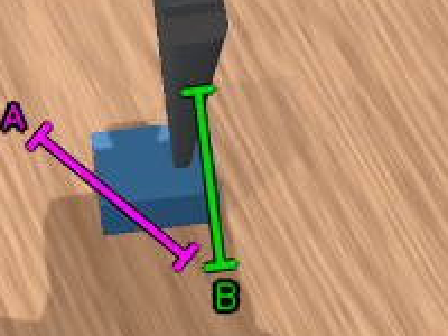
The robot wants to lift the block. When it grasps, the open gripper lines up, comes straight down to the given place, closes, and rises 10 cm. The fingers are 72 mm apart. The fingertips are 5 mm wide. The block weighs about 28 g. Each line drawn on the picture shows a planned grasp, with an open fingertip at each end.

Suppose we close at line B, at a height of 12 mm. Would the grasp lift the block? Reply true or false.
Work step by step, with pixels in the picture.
Open fingertips: [197, 90] and [220, 265]
Way in: clear.
The fingers overlap it by 13 mm from their tips.
Width at the pads: 28 mm
Once gripped, the pads press on it head-on.
Weight: about 28 g
Center of mass: [154, 177], 20 mm horizontally from the middle of where it's gripped
The pads can hold that.
Answer: true
